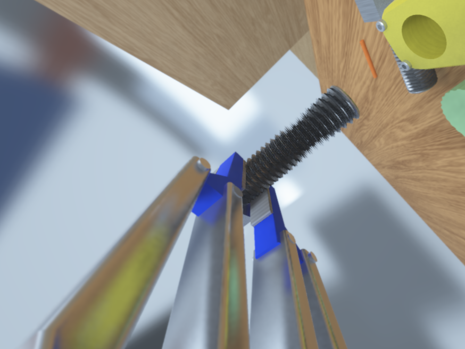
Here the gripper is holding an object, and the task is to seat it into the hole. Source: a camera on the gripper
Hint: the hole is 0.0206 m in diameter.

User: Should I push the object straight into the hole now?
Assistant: Yes. It's lined up and straight, so slide it straight in.
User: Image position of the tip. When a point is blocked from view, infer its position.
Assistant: (345,100)
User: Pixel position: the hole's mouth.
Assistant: (422,38)
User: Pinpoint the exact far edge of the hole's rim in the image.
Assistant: (409,48)
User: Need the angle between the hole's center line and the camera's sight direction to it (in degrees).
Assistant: 60
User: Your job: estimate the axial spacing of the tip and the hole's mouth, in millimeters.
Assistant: 36.0
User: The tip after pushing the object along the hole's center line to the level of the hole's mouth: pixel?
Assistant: (422,38)
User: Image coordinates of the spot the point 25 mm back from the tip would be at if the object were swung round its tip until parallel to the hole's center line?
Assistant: (302,136)
